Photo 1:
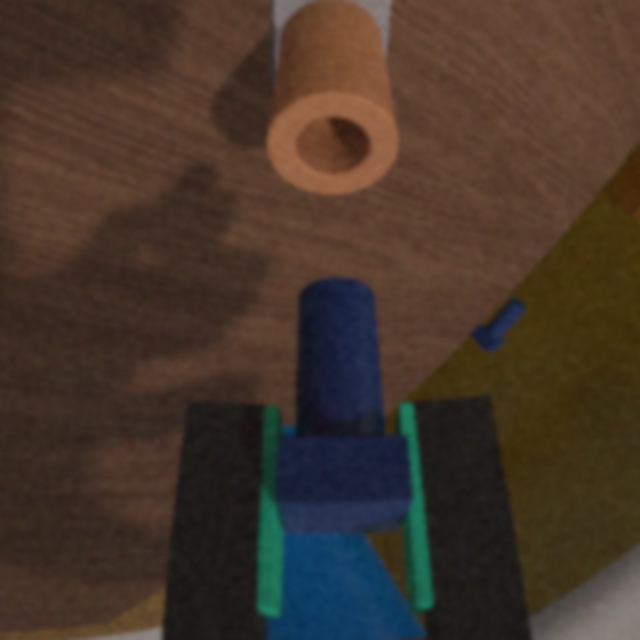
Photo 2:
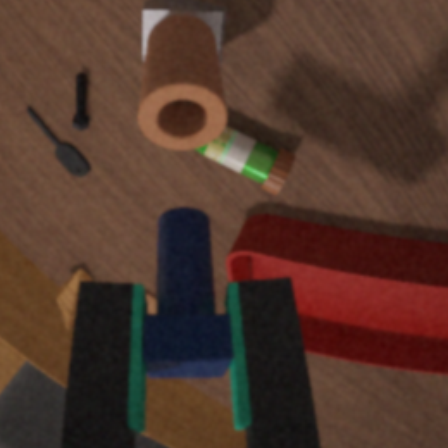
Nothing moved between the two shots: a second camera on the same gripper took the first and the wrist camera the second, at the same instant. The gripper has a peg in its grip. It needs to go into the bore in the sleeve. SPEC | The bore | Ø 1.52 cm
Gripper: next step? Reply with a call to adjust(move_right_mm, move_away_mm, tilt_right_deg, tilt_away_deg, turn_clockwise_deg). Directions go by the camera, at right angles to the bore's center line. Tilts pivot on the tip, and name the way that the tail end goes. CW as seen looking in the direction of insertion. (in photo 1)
adjust(-0.2, -0.7, 0, 0, 0)
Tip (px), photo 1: [336, 300]
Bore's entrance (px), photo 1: [332, 148]
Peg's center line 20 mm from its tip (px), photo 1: [339, 414]
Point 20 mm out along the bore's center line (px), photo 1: [333, 220]
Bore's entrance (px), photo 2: [182, 119]
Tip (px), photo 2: [183, 221]
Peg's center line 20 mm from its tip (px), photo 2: [185, 299]
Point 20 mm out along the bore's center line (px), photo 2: [183, 170]
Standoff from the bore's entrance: 36.9 mm
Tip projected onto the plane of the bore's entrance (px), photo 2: [181, 118]
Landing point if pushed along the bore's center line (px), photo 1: [333, 151]
